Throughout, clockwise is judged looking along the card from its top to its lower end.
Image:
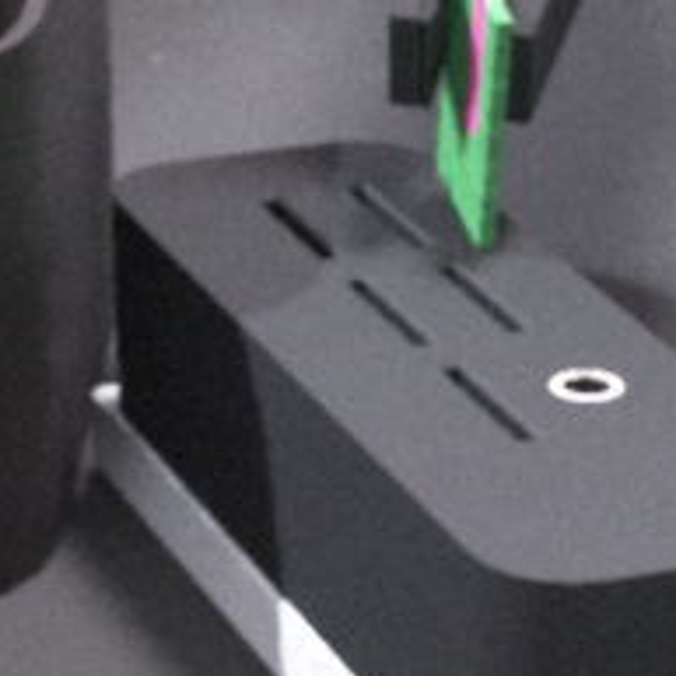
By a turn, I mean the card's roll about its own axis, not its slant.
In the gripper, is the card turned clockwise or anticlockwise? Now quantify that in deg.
Anticlockwise, 25°
